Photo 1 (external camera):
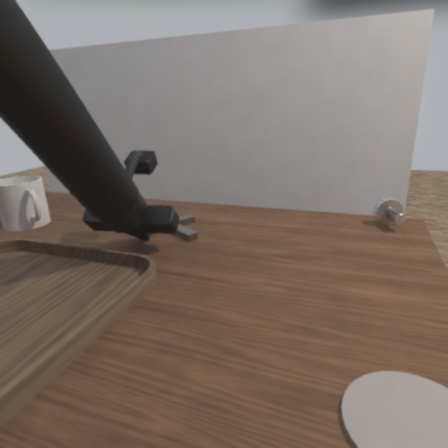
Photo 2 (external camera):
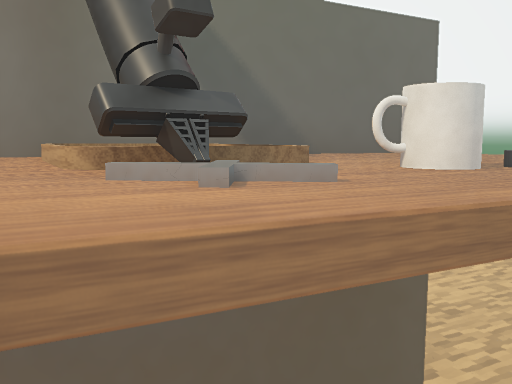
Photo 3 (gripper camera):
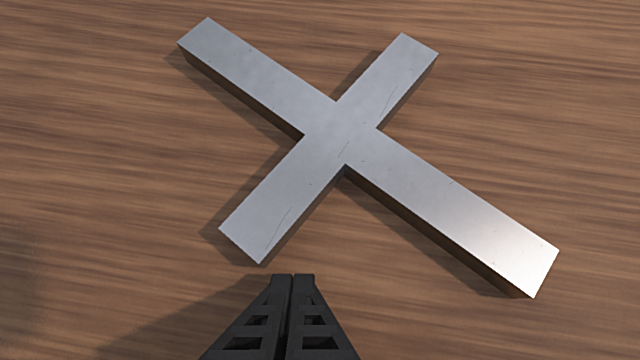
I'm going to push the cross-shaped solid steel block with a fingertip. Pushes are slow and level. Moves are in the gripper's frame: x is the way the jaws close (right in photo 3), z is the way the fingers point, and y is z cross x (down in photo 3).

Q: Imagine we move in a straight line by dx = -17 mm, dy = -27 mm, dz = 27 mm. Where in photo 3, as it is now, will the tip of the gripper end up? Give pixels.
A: [251, 186]

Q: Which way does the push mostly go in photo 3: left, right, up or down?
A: up

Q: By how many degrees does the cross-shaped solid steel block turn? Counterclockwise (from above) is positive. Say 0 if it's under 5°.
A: -22

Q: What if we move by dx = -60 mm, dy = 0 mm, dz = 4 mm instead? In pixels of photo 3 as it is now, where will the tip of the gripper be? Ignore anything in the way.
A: [122, 286]

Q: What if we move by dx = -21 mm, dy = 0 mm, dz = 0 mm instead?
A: [230, 293]
